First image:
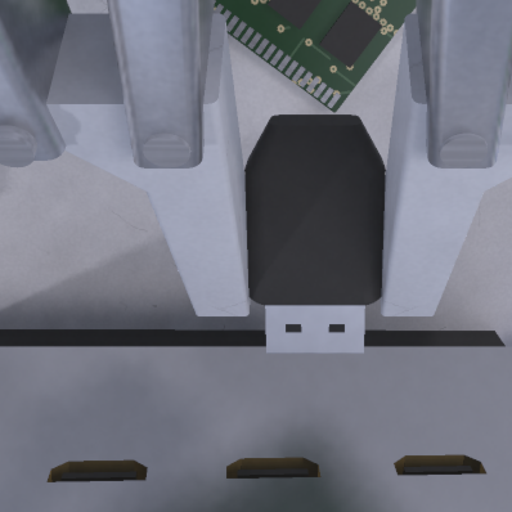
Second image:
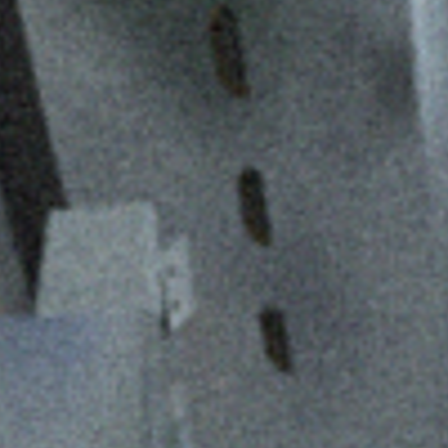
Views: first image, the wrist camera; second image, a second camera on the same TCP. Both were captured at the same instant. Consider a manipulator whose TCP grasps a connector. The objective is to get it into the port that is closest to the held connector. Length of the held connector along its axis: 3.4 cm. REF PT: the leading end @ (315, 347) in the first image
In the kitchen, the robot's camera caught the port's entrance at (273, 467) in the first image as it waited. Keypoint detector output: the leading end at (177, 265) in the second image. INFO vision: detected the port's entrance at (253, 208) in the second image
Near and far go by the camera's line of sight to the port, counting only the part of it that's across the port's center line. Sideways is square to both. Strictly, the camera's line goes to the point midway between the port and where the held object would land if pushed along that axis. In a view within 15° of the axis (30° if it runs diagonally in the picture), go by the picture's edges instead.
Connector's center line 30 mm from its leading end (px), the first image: (315, 147)
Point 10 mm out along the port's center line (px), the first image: (275, 413)
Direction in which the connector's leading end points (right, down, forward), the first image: [0.00, 0.93, 0.36]
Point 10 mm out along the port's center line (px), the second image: (218, 242)
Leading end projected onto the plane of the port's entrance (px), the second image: (262, 182)
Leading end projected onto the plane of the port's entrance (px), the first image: (306, 476)
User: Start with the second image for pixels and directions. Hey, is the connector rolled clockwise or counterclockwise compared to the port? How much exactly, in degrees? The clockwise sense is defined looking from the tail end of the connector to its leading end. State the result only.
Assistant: Clockwise, 6°
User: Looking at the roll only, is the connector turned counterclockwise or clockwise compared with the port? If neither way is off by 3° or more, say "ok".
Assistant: Clockwise
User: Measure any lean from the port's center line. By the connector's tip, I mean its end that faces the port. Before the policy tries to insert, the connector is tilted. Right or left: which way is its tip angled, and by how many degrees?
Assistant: Left, 2 degrees
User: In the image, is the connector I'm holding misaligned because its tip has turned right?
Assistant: No
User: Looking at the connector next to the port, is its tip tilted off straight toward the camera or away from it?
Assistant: Its tip is tilted off toward the camera.
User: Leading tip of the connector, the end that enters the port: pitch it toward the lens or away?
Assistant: Away
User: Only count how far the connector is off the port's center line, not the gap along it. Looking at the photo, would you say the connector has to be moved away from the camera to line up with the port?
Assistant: Yes
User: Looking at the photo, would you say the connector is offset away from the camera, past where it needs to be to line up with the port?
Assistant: No
